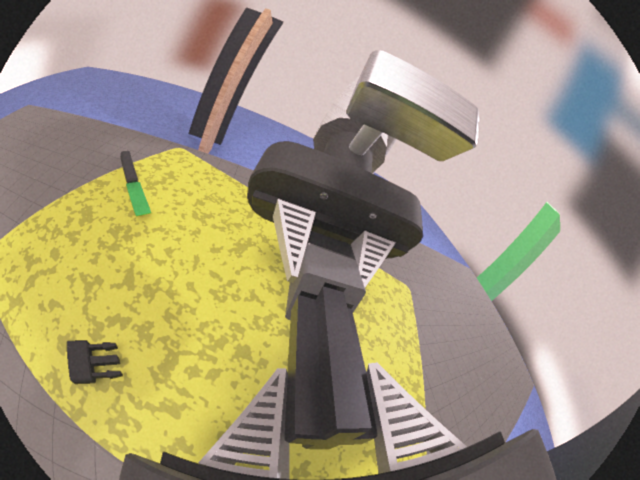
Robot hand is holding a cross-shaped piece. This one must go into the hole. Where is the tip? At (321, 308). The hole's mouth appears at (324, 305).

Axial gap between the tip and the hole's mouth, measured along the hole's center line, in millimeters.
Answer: 3 mm

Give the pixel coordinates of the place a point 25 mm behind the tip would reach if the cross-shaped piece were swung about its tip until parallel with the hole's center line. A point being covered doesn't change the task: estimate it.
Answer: (323, 345)

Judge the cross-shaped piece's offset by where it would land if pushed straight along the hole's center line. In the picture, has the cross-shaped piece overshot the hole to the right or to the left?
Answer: It has overshot to the left.

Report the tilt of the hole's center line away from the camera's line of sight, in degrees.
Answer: 43

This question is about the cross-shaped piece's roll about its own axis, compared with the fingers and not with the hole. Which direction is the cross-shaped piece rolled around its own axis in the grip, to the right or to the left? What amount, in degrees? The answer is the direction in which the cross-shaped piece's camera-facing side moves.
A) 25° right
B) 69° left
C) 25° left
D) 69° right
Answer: A

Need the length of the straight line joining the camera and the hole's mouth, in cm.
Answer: 12.4 cm

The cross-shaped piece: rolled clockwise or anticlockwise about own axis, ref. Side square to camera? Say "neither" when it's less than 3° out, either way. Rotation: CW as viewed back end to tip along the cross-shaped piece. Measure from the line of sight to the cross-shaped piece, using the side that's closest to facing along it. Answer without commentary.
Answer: clockwise

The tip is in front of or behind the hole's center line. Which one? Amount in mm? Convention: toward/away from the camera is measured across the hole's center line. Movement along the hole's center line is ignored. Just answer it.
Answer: 1 mm in front

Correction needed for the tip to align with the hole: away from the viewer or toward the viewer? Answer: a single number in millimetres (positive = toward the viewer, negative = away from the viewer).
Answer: -1

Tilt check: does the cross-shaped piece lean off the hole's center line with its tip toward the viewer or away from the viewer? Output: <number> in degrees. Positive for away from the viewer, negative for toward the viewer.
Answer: 0

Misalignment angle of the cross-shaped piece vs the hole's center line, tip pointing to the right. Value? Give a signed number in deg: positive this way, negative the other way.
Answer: -1

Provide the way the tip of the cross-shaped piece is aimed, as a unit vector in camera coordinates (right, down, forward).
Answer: [-0.05, -0.44, 0.90]

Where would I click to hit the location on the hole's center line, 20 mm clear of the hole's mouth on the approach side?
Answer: (326, 333)

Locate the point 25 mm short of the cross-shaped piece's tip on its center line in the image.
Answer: (324, 345)

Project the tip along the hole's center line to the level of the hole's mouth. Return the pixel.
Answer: (321, 305)

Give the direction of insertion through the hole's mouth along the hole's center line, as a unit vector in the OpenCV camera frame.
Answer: [-0.03, -0.44, 0.90]
